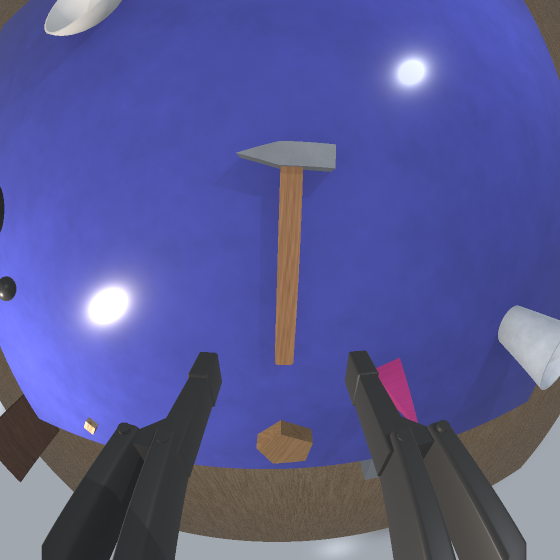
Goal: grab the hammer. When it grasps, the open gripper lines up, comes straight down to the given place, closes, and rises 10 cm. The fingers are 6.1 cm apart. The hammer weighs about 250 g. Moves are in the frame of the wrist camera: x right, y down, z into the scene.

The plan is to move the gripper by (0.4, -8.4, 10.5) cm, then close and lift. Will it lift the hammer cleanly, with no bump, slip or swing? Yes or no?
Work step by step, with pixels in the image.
Open fingertips: (251, 233) and (320, 232)
Their height above the table: 0.5 cm
Way in: clear.
The fingers overlap it by 1.1 cm from their tips.
Width at the pads: 1.9 cm
Once gripped, the pads press on it head-on.
Weight: about 250 g
Center of mass: (294, 171), 5.4 cm horizontally from the middle of where it's gripped
The pads can hold that.
Answer: Yes

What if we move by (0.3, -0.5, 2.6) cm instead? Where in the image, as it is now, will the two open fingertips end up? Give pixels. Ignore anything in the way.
(235, 345) and (340, 343)

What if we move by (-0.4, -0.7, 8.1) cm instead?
(238, 325) and (315, 325)

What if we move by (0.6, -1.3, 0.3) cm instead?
(232, 342) and (358, 340)

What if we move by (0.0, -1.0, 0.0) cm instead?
(219, 348) and (347, 347)
